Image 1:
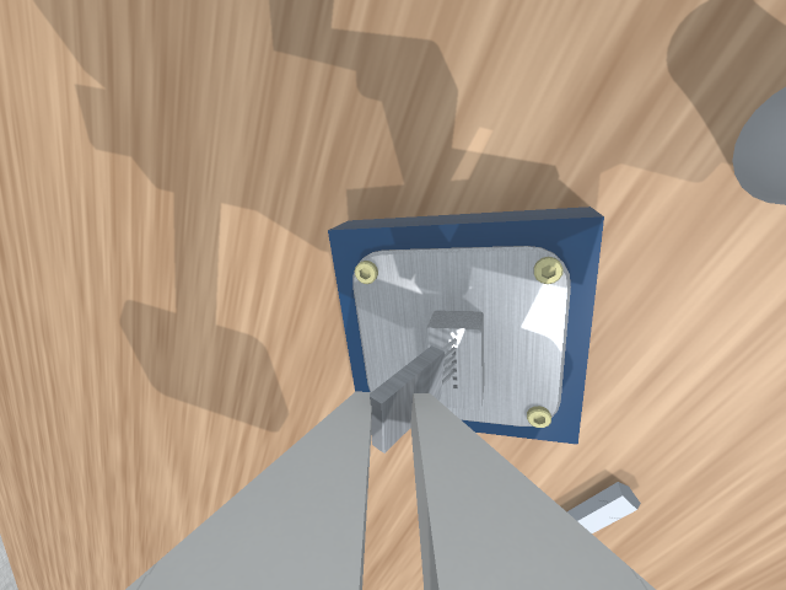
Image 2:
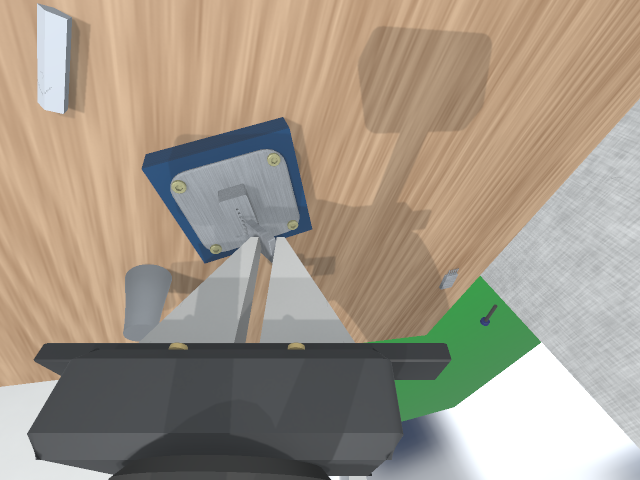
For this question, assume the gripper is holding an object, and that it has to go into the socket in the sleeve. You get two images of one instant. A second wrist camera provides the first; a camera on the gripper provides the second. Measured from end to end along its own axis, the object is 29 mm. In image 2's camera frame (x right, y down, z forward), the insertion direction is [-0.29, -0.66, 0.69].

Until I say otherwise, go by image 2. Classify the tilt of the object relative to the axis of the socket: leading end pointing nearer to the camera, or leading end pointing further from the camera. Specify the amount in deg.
6° further

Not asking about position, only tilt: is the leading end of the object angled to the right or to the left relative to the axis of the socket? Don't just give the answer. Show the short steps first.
Leading end at (243, 225)
20 mm back along its center line: (264, 242)
If it were straight, that would be at (247, 251)
The difference has a component of 17.5 px to the right
At about 2.19 px/mm, that's 17.5 / 2.19 = 8.0 mm
Its rear end leans asin(8.0 / 20) = 24° that way, so its leading end points to the left
=> left

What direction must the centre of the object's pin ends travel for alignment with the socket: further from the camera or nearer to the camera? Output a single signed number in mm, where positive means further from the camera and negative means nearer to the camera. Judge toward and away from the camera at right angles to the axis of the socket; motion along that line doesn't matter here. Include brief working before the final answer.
Image 2: leading end at (243, 225), socket at (240, 217)
Image 1: leading end at (454, 356), socket at (454, 370)
Let g be the gap along the axis, d the offset away from image 2's camera, and s the offset to the right in image 2
s ≈ 0.6 mm
In image 2 it looks 4.0 mm out along the axis: 0.6 g + 0.8 d = 4.0
In image 1 it looks -3.2 mm out along the axis: 0.56 g - 0.83 d + 0.02 s = -3.2
Solving: g = 0.8 mm, d = 4.4 mm
=> -4.4

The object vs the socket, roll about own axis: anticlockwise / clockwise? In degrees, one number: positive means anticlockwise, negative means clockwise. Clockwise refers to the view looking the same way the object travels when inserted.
-8
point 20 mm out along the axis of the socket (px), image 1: (442, 424)
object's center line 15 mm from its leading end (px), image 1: (418, 388)
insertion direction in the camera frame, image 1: [0.28, -0.38, 0.88]
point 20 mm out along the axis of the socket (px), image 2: (245, 243)
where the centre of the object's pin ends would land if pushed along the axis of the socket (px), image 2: (243, 224)
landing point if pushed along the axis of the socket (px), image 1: (454, 355)

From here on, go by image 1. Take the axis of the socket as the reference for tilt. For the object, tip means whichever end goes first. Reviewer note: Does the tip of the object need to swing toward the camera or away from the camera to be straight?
The tip needs to swing 7° away from the camera.
